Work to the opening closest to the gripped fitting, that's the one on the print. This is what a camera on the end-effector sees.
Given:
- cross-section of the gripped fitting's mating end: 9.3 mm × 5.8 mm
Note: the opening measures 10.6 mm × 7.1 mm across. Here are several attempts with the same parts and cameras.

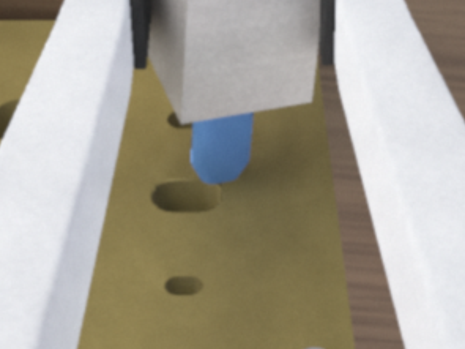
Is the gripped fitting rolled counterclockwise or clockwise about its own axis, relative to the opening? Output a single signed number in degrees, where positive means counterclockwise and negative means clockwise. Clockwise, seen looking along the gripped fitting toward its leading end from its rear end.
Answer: 18.8
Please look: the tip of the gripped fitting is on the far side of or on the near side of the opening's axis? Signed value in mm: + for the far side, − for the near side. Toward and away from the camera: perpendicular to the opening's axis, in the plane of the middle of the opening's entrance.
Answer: 3.1
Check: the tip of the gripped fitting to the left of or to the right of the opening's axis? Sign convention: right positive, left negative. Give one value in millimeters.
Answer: 5.0
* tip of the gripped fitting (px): (219, 174)
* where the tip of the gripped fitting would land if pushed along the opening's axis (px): (219, 181)
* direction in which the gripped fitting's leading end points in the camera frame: [-0.06, 0.89, 0.46]

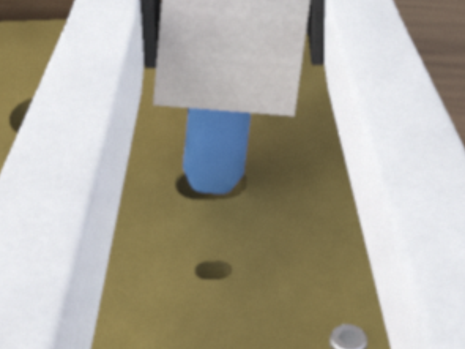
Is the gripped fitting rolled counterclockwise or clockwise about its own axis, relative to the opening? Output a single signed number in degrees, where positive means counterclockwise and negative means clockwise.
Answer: -1.2
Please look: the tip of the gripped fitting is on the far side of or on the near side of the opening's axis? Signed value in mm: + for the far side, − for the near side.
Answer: -1.9
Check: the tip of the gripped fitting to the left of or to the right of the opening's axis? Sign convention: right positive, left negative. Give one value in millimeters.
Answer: 0.1
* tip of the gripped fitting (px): (211, 185)
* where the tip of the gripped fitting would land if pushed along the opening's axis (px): (211, 190)
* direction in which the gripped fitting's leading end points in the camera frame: [-0.10, 0.93, 0.35]

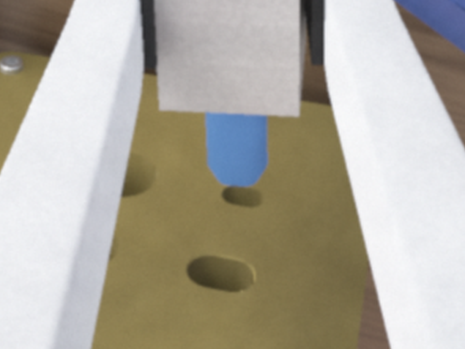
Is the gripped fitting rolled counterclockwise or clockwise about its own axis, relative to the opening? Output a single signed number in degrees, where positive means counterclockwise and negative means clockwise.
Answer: 5.2
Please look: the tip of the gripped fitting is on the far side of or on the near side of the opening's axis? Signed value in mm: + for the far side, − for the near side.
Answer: 2.4
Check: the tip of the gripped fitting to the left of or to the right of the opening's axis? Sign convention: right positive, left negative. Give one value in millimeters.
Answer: 1.4
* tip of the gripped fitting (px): (237, 177)
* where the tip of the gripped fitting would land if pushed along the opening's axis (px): (230, 262)
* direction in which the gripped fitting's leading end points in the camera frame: [0.02, 0.90, 0.43]

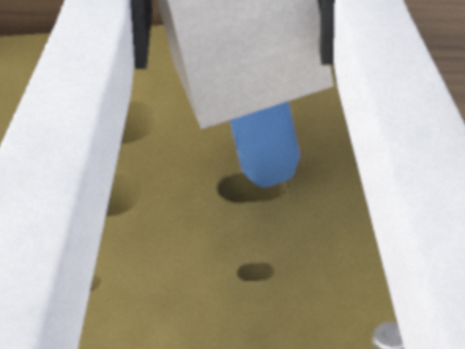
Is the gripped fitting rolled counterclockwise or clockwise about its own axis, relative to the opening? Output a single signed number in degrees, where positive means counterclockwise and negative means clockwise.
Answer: 14.2
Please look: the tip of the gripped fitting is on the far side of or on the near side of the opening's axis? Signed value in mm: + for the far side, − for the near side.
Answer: -0.3
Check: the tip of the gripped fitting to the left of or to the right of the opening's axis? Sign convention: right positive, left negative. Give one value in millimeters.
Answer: 3.5
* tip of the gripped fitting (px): (274, 176)
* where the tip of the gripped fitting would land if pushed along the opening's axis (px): (274, 185)
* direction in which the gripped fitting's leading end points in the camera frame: [0.20, 0.89, 0.41]

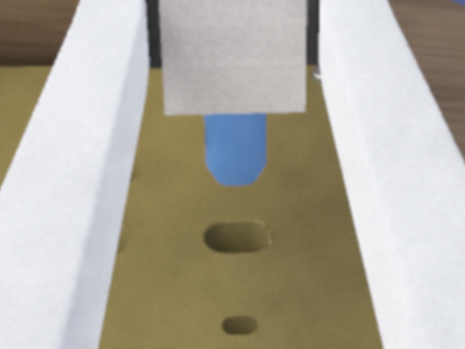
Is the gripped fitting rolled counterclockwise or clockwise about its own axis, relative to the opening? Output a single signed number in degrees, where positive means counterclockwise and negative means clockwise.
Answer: 0.0
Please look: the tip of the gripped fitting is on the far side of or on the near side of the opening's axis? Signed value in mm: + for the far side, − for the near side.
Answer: 0.0
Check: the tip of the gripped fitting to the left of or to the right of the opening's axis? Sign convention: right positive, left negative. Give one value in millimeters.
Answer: 0.0
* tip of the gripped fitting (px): (236, 176)
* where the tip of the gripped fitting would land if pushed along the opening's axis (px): (237, 235)
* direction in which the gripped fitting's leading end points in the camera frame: [0.02, 0.90, 0.44]
